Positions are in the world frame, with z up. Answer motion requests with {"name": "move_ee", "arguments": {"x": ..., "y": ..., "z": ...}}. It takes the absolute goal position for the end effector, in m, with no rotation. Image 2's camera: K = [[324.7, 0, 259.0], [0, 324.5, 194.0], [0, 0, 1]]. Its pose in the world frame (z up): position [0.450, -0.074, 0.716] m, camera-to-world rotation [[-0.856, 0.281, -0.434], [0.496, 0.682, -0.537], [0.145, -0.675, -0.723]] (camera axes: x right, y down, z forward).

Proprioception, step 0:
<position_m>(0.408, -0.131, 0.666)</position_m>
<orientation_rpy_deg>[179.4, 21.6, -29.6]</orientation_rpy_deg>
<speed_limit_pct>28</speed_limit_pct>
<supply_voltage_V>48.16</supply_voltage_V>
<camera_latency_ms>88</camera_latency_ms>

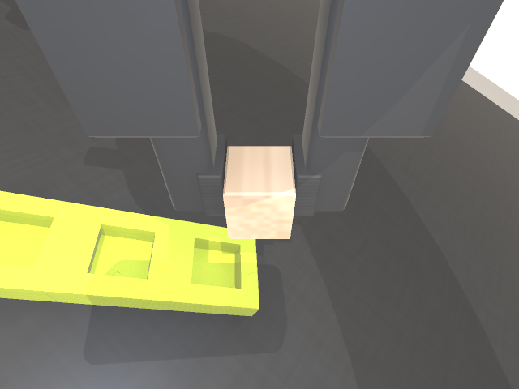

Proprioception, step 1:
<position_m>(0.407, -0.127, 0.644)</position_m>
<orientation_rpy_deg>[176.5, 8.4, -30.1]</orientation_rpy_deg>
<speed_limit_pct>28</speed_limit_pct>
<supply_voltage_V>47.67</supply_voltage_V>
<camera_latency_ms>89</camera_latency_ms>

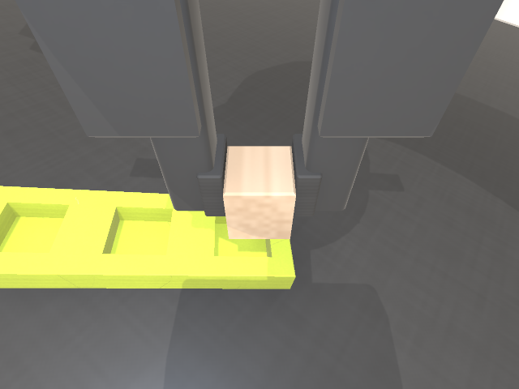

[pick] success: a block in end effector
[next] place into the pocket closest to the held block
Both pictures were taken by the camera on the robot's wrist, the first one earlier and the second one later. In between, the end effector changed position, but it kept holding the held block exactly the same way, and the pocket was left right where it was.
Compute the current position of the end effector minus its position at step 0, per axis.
(-0.001, 0.004, -0.022)
